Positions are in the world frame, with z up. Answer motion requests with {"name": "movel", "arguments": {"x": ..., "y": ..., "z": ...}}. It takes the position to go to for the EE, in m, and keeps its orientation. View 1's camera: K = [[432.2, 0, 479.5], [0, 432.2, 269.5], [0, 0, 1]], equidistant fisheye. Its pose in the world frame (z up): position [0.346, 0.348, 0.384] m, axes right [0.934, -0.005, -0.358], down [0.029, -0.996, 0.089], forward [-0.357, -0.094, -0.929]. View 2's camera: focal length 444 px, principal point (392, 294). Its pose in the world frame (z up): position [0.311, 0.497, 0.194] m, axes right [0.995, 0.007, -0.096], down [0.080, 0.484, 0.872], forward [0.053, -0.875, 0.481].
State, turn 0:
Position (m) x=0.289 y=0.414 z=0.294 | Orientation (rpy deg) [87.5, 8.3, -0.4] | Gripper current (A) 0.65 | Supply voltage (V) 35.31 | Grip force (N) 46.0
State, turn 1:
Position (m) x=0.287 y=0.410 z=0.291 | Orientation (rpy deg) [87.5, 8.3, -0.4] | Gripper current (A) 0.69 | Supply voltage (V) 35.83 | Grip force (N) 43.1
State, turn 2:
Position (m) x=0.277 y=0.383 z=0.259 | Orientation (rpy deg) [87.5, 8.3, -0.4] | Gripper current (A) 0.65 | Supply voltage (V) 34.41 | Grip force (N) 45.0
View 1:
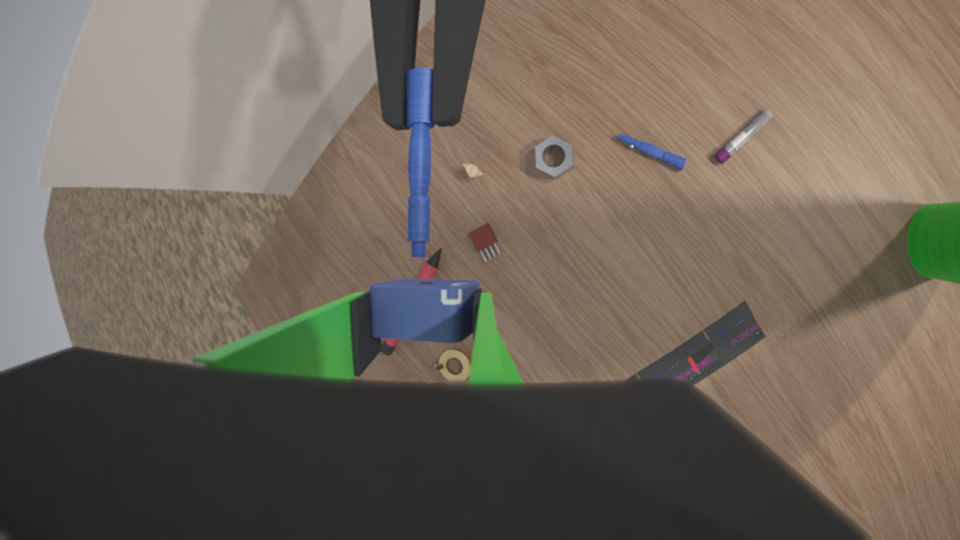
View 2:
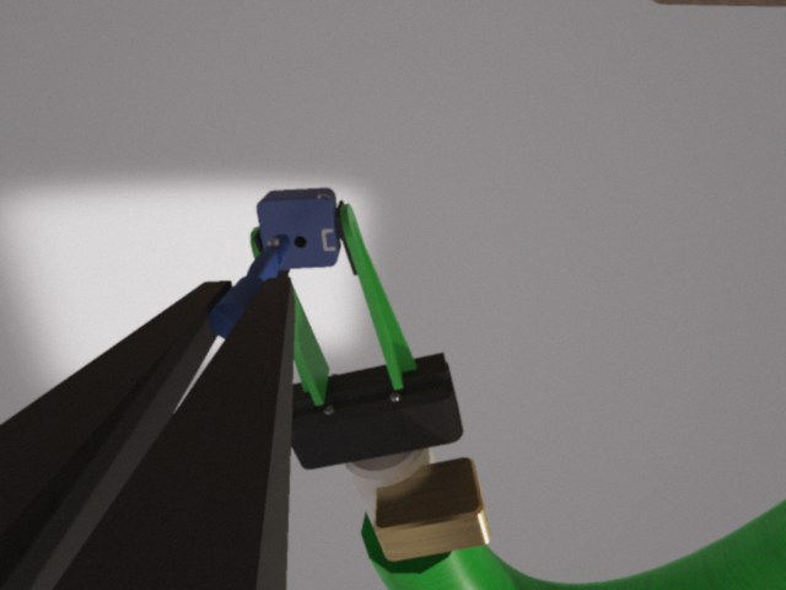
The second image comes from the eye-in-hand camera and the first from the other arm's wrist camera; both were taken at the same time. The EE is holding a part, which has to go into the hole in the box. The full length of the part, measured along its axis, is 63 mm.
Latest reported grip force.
45.0 N
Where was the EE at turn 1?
x=0.287 y=0.410 z=0.291
